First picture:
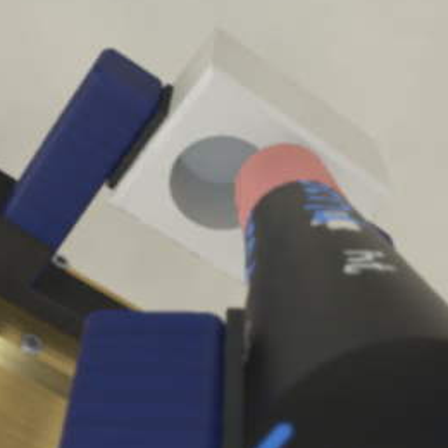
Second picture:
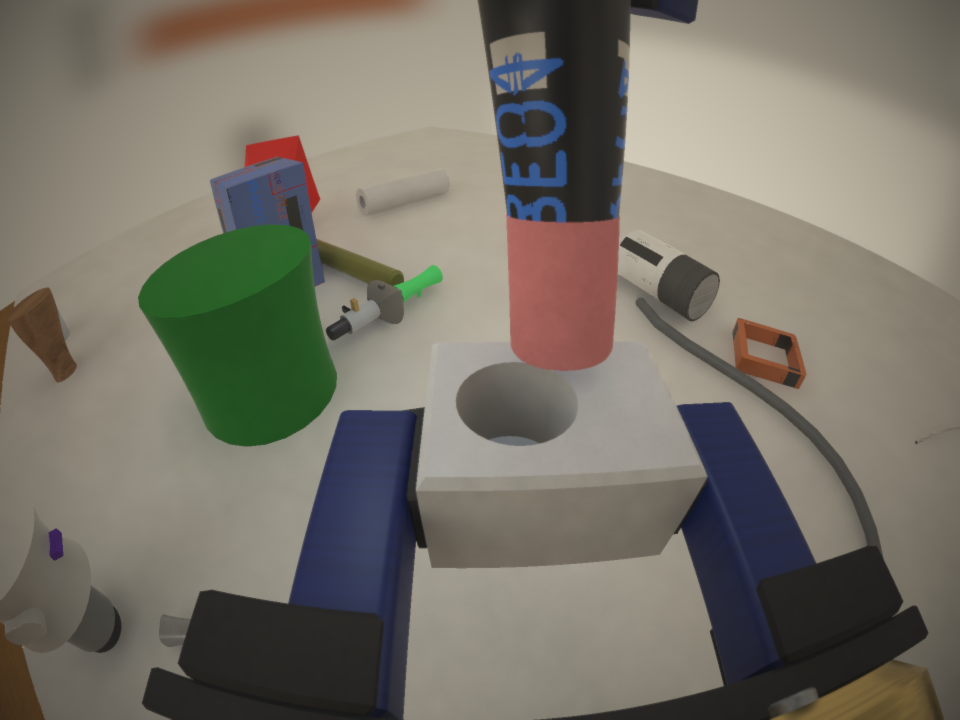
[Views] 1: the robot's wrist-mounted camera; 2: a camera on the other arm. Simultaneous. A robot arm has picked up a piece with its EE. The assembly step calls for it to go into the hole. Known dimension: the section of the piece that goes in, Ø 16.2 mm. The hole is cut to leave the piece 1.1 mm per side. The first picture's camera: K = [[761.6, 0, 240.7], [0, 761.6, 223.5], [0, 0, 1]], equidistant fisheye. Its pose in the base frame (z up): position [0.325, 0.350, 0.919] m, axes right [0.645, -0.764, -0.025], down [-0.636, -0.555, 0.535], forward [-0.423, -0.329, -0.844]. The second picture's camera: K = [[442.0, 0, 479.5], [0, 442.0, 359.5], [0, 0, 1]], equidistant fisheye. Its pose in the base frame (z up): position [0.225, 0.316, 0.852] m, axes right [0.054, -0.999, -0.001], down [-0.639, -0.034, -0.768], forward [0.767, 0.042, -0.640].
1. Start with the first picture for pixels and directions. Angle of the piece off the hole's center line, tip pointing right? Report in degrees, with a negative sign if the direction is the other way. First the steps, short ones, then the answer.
Tip at [283, 189]
50 mm back along its center line: [340, 330]
If it were straight, that would be at [302, 399]
The difference has a component of 35.5 px right
At about 9.14 px/mm, that's 35.5 / 9.14 = 3.9 mm
Its rear end leans asin(3.9 / 50) = 4° that way, so its tip points left
=> -4

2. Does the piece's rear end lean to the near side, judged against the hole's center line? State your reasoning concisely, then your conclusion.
Tip at [283, 189]
50 mm back along its center line: [340, 330]
If it were straight, that would be at [302, 399]
The difference has a component of 61.7 px to the near side
At about 6.88 px/mm, that's 61.7 / 6.88 = 9.0 mm
Its rear end leans asin(9.0 / 50) = 10° that way, so its tip points to the far side
=> Yes

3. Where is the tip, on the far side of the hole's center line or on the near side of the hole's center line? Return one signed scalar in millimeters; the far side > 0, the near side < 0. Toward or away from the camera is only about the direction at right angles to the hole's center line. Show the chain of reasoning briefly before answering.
The first picture: tip at [283, 189], hole at [222, 184]
The second picture: tip at [561, 347], hole at [517, 399]
Let g be the gap along the axis, d the offset away from the first picture's camera, and s the offset to the right in the first picture
s ≈ 10.3 mm
In the first picture it looks 0.2 mm out along the axis: 0.46 g + 0.88 d - 0.07 s = 0.2
In the second picture it looks 8.6 mm out along the axis: 0.74 g - 0.48 d + 0.48 s = 8.6
Solving: g = 4.2 mm, d = -1.1 mm
=> -1.1
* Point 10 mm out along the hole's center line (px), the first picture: [220, 213]
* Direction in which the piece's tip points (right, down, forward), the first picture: [-0.07, -0.34, 0.94]
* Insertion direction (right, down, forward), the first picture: [0.00, -0.51, 0.86]
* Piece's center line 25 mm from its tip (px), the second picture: [562, 186]
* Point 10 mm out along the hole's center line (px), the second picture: [520, 345]
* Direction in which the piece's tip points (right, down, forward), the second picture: [0.05, 0.89, 0.45]
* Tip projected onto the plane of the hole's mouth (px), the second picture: [558, 369]
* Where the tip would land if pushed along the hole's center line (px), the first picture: [281, 177]

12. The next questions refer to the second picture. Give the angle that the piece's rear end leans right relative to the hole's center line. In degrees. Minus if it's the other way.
-5

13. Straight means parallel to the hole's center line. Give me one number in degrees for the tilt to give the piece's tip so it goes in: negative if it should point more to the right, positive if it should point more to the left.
+5°
